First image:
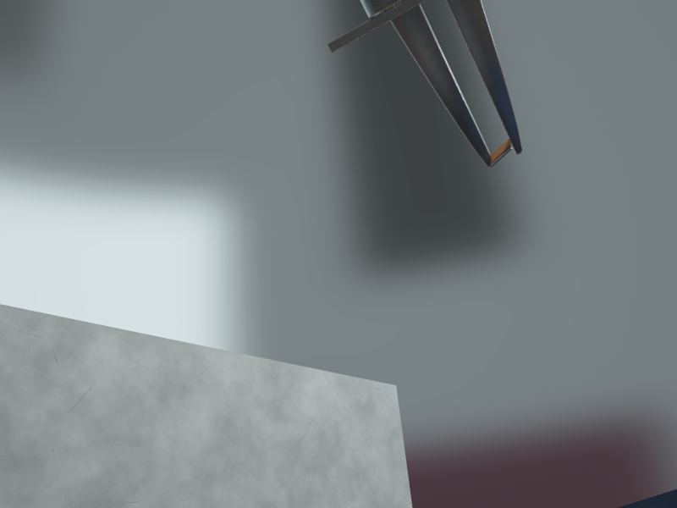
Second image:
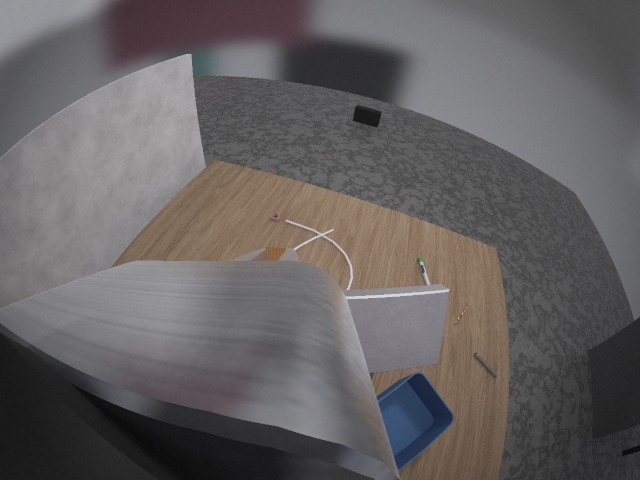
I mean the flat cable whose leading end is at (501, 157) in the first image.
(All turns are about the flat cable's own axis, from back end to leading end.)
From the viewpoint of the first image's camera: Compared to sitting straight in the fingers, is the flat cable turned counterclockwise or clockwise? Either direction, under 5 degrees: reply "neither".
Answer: Counterclockwise
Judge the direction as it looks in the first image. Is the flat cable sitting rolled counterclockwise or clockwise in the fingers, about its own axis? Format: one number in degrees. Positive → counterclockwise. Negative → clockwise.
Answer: 18
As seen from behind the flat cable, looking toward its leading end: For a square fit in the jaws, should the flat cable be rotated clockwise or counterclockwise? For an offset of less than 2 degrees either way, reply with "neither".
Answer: Counterclockwise
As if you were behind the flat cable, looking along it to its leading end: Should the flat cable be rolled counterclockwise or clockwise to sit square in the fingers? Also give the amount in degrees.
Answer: Counterclockwise, 18 degrees
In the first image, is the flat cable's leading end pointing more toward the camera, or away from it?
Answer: Toward
